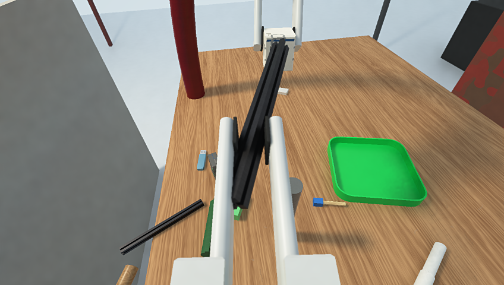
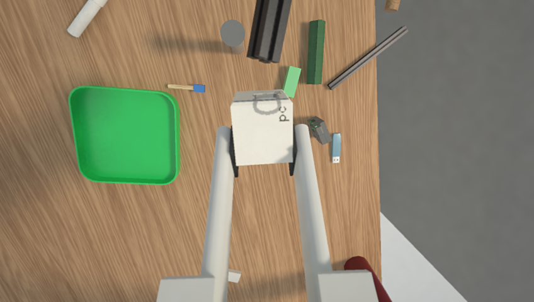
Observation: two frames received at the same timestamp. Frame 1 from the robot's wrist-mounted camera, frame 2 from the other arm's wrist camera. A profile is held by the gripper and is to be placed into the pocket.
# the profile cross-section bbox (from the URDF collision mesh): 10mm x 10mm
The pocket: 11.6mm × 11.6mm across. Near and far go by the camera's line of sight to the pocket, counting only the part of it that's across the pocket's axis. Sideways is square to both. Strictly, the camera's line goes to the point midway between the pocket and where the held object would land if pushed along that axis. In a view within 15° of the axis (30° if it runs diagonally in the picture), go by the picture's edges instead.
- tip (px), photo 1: [280, 45]
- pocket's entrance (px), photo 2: [266, 95]
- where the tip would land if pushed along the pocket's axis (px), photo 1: [278, 40]
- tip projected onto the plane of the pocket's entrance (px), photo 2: [264, 100]
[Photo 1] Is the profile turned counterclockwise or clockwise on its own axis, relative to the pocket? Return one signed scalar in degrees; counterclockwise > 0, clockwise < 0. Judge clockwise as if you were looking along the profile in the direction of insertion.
31
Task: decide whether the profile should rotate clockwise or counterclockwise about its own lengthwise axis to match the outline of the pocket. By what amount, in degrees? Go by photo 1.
31° clockwise
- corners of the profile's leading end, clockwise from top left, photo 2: [246, 57], [259, 55], [279, 62], [265, 63]
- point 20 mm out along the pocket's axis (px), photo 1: [278, 61]
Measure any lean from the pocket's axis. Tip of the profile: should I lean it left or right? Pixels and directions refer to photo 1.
Left.
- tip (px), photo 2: [262, 59]
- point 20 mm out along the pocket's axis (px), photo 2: [264, 50]
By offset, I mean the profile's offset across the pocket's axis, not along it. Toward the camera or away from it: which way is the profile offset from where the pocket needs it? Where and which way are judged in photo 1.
Toward
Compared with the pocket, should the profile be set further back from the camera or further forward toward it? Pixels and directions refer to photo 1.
Further back
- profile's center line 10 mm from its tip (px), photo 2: [267, 34]
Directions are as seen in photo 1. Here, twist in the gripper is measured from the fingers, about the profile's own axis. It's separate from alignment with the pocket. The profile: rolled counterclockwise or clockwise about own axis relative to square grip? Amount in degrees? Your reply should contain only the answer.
32° counterclockwise
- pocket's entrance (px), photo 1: [276, 53]
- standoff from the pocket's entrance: 16.5 mm
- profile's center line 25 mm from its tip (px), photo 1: [275, 62]
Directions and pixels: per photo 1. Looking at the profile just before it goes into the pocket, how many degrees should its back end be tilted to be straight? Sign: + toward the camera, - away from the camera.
+6°
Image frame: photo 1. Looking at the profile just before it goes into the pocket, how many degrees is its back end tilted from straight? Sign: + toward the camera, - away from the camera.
-6°
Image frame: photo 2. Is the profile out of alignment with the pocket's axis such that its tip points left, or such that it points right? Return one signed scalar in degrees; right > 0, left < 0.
-14
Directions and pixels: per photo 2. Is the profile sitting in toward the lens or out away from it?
in
